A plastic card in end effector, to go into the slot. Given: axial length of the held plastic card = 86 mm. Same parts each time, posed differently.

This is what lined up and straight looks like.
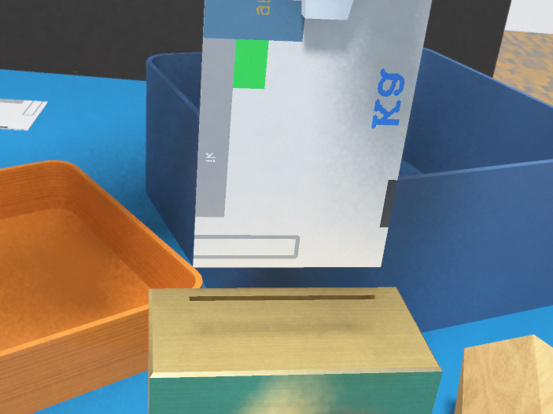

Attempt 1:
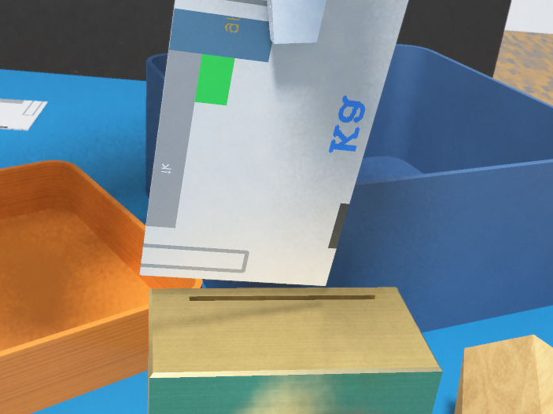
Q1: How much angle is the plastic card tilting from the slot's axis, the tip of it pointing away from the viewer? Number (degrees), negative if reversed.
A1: +1

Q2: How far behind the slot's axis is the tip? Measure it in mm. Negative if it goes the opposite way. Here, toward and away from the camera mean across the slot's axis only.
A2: -2.9

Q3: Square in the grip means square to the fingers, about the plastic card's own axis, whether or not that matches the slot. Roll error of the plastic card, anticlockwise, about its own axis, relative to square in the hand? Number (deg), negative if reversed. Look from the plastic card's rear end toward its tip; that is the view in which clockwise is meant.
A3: +1

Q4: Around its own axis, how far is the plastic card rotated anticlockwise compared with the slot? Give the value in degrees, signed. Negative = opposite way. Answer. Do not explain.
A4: +3

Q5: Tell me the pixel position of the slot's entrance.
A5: x=284, y=297

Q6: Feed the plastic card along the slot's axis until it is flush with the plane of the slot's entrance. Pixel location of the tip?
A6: x=233, y=298

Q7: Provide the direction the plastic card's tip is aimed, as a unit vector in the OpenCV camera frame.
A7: [-0.18, 0.85, 0.50]

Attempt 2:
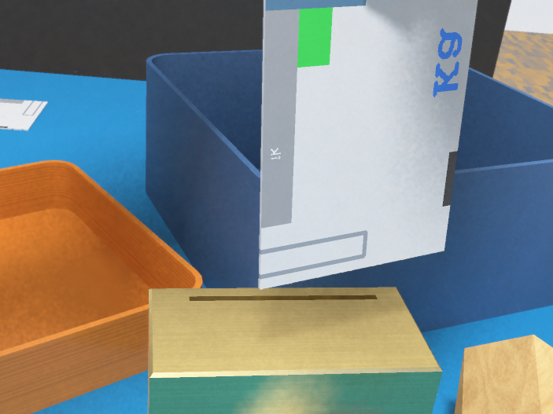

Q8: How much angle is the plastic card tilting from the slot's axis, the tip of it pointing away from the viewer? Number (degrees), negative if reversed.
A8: -4

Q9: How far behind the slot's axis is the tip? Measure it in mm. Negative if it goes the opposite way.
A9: -17.4

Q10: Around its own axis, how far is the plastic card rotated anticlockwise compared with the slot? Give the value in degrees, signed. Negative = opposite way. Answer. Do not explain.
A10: +17

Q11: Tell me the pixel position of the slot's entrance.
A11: x=284, y=297

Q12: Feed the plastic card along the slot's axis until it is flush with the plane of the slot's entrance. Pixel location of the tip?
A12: x=343, y=343

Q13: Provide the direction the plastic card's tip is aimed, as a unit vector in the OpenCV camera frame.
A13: [-0.01, 0.91, 0.41]

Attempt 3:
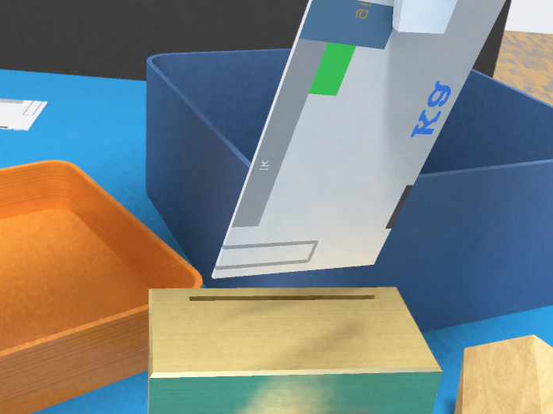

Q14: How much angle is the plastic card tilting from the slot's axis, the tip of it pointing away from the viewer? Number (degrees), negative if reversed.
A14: +2

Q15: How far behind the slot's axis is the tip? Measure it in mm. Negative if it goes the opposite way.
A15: -8.5

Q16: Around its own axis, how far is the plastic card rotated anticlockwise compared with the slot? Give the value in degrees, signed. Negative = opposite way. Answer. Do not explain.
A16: +23

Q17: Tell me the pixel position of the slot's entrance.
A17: x=284, y=297

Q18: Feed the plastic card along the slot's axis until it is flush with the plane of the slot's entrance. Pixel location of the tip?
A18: x=292, y=315

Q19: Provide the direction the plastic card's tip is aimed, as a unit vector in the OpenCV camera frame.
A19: [-0.29, 0.80, 0.52]

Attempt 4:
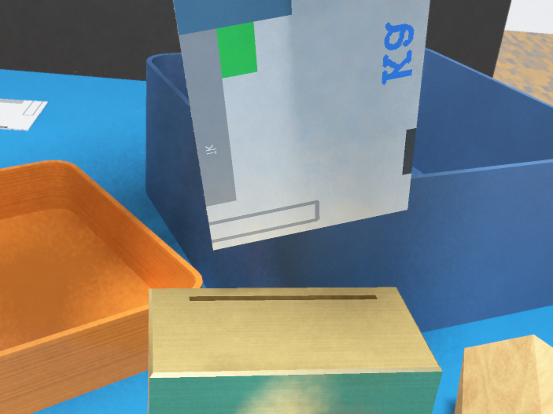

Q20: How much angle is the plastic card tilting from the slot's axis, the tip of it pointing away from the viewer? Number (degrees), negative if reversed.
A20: +17

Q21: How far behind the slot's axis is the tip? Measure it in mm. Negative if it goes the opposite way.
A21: -3.1

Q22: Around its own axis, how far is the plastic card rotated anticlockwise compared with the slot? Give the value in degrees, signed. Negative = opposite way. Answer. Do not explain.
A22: +5

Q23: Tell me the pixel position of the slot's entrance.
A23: x=284, y=297

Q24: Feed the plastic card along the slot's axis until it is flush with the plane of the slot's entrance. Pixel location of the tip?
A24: x=300, y=306

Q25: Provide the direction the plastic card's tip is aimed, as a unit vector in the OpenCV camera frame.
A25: [0.08, 0.70, 0.71]

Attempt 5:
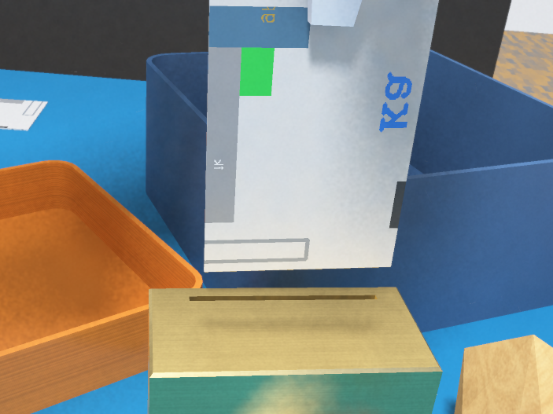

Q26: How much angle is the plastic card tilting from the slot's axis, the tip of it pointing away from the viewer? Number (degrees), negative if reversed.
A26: +2

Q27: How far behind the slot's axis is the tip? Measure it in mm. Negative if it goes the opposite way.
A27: +0.9

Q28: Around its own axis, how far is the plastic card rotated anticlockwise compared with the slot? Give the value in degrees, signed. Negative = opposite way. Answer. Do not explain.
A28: 0

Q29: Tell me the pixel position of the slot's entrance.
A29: x=284, y=297

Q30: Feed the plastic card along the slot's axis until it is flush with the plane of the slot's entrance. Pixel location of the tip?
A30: x=294, y=297

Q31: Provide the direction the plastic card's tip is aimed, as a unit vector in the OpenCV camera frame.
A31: [-0.04, 0.86, 0.52]

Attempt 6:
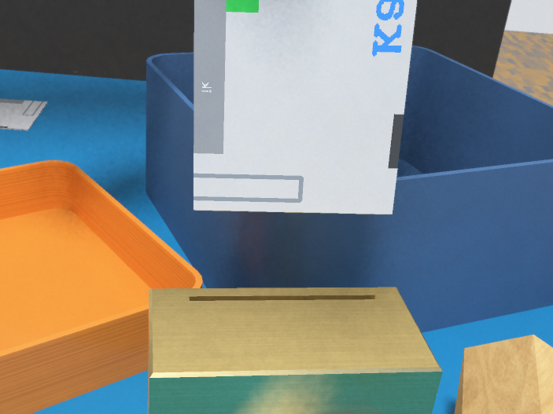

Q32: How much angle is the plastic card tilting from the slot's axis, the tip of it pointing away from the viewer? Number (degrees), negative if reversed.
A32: -6

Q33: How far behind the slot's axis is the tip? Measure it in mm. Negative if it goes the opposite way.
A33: -0.1

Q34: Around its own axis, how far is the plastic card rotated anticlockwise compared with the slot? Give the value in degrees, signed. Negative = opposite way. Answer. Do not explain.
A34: -6

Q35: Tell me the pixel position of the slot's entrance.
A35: x=284, y=297

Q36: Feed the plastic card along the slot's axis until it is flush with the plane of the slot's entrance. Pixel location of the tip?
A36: x=282, y=297

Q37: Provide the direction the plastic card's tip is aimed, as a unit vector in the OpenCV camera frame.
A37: [-0.03, 0.92, 0.38]

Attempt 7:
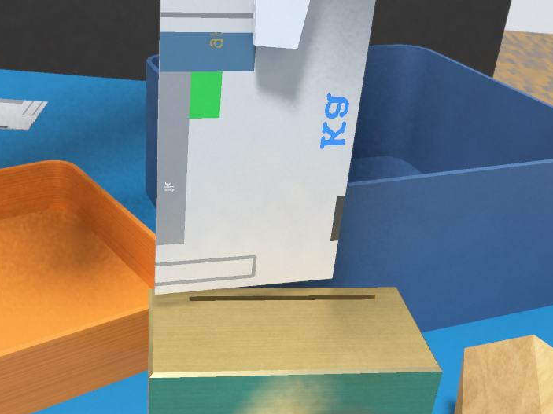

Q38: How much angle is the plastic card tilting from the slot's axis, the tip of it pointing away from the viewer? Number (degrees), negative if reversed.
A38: -1

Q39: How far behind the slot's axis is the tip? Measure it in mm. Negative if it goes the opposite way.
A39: +1.7

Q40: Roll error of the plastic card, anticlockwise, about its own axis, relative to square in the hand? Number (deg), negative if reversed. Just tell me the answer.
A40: +9

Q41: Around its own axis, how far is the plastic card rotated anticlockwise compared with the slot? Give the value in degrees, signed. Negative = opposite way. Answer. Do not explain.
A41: +9

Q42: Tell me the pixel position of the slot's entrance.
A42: x=284, y=297

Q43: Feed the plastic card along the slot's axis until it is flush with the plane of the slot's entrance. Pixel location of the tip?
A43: x=245, y=290

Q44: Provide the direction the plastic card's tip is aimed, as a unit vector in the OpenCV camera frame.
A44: [-0.07, 0.88, 0.47]
